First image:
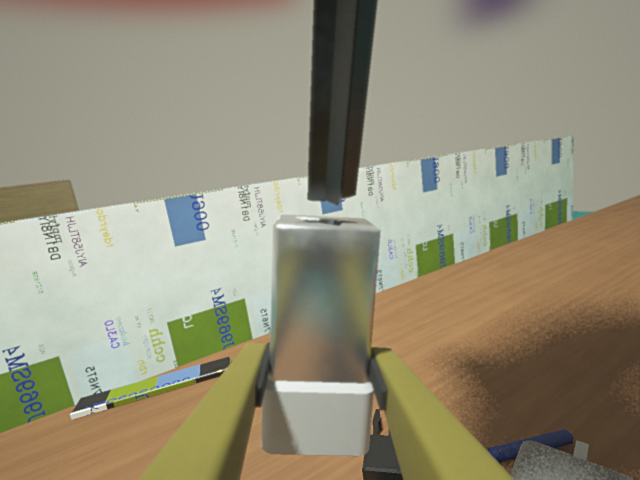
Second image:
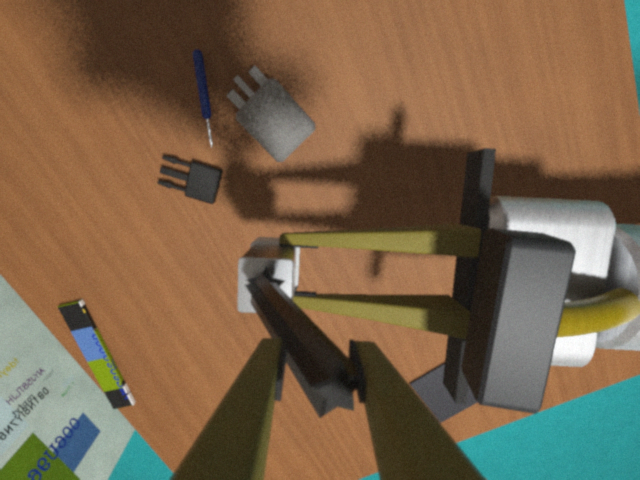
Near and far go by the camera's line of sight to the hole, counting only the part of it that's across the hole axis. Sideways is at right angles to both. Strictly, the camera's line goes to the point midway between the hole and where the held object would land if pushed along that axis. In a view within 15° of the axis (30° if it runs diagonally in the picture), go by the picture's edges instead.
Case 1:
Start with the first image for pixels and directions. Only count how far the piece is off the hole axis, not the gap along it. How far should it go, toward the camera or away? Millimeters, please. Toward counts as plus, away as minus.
+1 mm
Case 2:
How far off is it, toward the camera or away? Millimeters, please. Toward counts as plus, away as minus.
-1 mm
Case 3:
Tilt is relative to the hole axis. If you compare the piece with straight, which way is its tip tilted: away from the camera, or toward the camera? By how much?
Away from the camera, 20 degrees
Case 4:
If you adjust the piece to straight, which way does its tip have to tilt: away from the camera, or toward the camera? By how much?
Toward the camera, 20 degrees
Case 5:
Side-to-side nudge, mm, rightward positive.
-1 mm
